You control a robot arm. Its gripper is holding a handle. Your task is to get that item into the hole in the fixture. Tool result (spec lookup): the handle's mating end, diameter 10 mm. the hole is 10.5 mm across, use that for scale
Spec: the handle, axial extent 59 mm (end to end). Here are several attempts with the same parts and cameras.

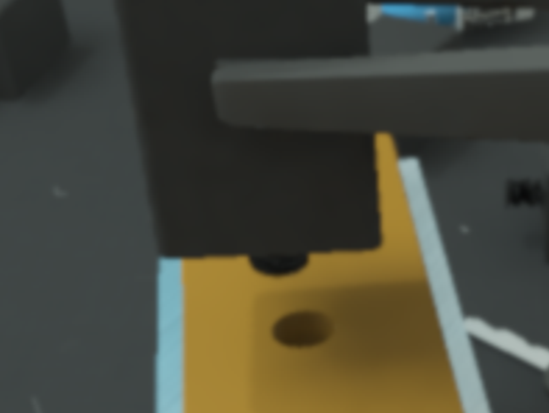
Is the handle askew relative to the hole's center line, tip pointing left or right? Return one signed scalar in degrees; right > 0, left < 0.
-2

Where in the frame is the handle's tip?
(279,261)

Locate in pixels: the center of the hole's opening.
(303,328)

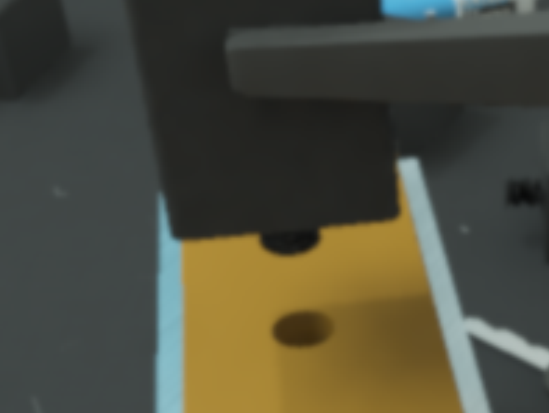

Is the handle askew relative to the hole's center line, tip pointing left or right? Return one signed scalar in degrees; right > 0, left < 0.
0

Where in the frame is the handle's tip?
(290,240)

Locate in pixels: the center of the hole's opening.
(303,328)

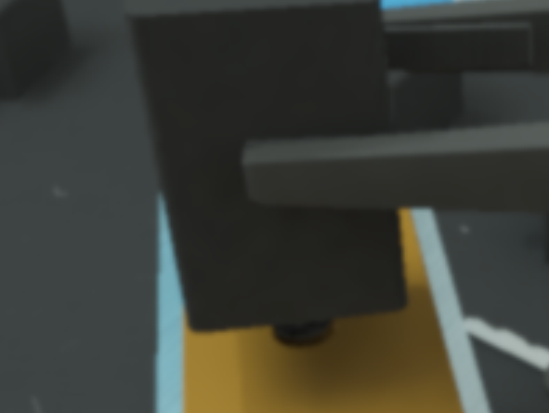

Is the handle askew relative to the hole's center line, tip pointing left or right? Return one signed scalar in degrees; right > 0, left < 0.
0

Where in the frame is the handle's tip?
(301,322)

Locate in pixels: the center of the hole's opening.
(303,328)

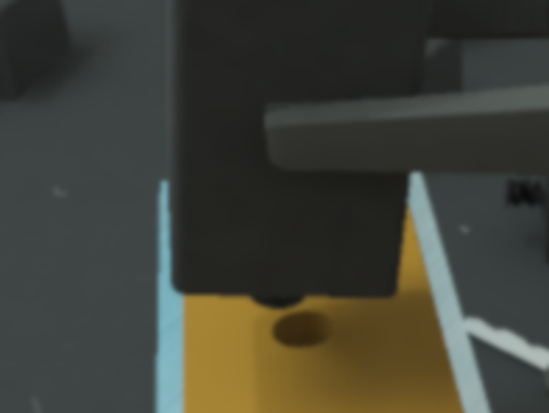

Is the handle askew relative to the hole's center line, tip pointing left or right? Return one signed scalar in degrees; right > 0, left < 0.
-10

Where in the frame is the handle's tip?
(276,292)

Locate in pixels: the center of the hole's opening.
(303,328)

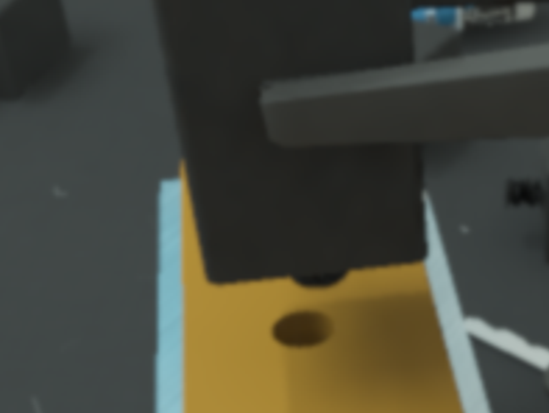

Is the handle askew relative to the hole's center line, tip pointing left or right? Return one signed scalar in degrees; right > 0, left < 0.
0

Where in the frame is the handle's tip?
(318,271)

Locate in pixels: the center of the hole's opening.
(303,328)

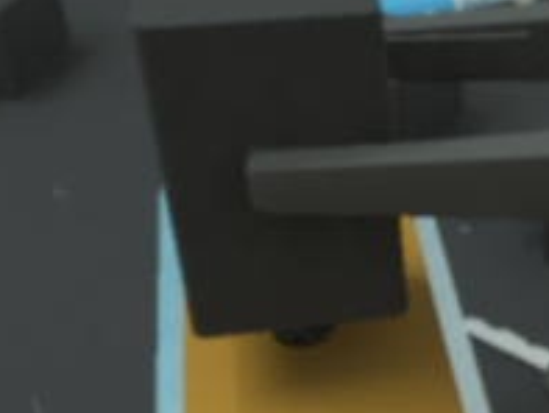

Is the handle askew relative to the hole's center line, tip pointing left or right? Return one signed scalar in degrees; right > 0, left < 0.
0

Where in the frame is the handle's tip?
(304,326)

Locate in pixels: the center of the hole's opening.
(303,328)

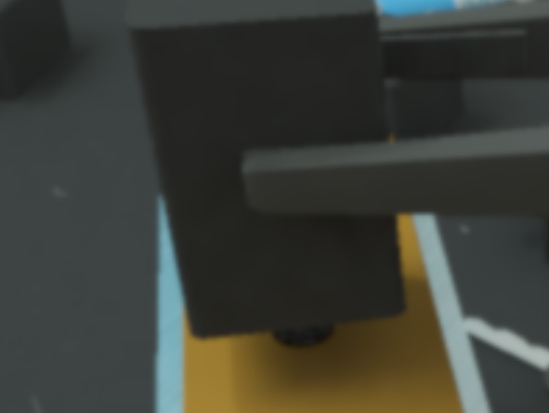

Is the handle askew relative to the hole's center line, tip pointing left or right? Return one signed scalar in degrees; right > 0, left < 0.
0

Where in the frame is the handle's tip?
(302,328)

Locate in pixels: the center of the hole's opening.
(303,328)

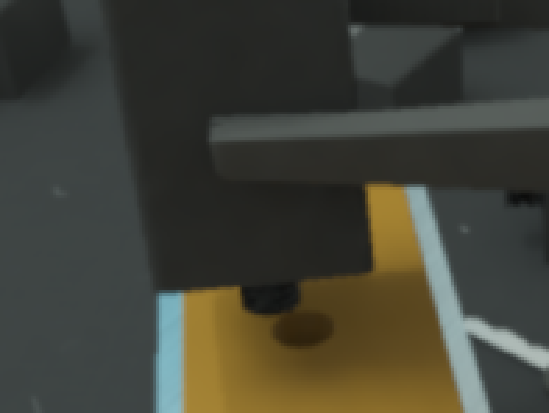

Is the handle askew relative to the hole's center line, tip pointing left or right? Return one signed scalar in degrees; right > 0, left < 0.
-1

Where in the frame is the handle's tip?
(271,302)

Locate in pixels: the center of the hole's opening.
(303,328)
